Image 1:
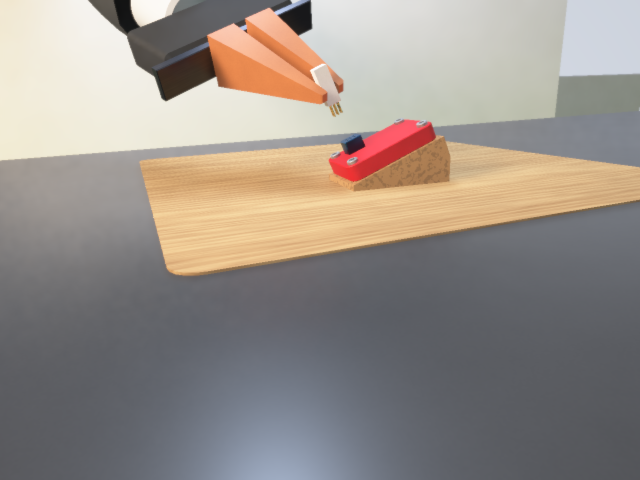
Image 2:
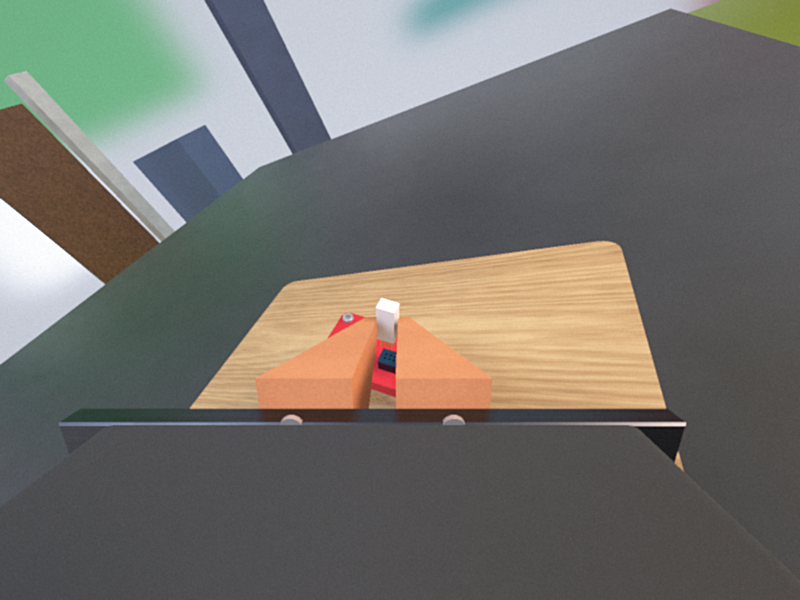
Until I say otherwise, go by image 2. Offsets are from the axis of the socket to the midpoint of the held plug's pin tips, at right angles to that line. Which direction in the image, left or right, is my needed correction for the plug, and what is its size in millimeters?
Right, 0.9 mm
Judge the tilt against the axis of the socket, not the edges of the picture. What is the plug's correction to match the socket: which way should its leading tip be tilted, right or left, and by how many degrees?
Right, 2 degrees
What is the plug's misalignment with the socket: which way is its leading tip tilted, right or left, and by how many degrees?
Left, 2 degrees
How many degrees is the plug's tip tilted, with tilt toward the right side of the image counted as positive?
-2°
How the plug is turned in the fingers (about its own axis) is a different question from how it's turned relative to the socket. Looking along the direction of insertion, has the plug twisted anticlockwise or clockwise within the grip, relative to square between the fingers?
clockwise
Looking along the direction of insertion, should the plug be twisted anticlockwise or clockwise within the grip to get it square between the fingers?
anticlockwise
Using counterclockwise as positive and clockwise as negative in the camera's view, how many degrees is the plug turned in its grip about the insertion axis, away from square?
-20°
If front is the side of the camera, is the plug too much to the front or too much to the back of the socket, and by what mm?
Too much to the front, 3.1 mm.
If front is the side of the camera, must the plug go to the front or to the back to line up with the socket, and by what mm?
To the back, 3.1 mm.
